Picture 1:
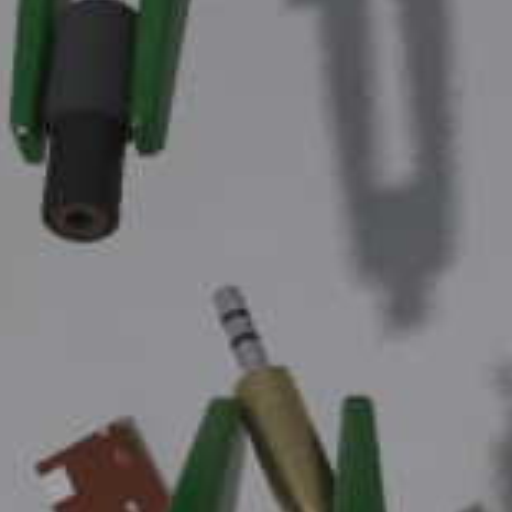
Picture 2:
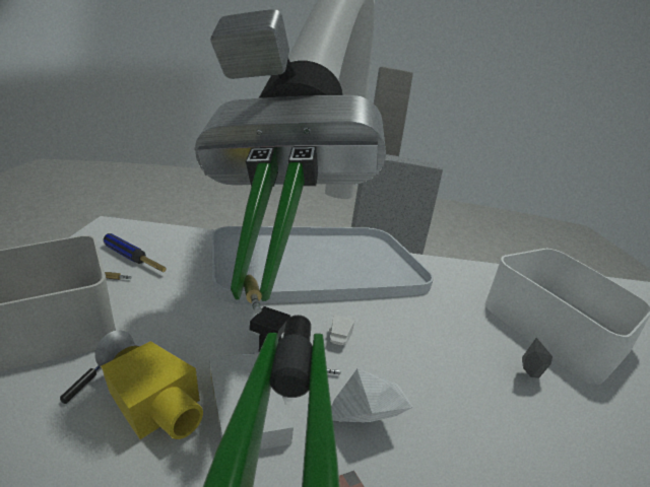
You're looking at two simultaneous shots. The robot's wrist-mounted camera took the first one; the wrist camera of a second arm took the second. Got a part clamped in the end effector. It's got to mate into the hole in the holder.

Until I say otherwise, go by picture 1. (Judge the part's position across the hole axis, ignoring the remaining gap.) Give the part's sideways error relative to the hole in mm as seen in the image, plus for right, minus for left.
+18.8 mm
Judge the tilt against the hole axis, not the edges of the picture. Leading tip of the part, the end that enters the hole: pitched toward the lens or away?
Away
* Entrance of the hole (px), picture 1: (80, 220)
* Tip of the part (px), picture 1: (225, 291)
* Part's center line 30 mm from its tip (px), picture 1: (310, 501)
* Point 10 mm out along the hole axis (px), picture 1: (74, 284)
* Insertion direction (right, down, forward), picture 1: [-0.10, -0.73, 0.68]
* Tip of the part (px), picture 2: (257, 310)
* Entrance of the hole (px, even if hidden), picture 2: (298, 325)
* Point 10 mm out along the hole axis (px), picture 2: (300, 312)
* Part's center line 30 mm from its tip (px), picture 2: (250, 282)
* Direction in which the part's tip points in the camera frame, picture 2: [0.29, 0.31, -0.90]
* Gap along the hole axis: 12.2 mm
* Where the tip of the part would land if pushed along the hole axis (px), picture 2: (252, 325)
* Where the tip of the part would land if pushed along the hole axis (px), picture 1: (225, 212)
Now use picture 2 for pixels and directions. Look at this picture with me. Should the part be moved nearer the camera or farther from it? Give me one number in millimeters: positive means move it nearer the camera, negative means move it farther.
+5.7 mm
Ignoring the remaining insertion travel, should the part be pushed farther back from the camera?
No.
